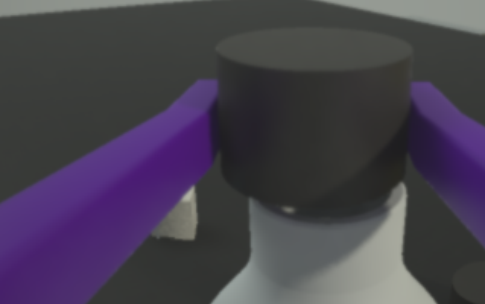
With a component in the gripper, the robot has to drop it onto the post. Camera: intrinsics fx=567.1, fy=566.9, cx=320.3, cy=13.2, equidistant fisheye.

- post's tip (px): (327, 186)
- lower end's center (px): (313, 166)
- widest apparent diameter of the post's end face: 151 px
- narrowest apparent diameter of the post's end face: 67 px
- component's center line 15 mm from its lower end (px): (314, 96)
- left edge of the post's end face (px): (252, 184)
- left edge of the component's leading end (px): (222, 163)
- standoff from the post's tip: 4.7 mm
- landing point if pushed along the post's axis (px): (313, 186)
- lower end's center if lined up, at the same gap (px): (328, 166)
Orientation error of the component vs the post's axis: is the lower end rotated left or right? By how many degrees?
0 deg
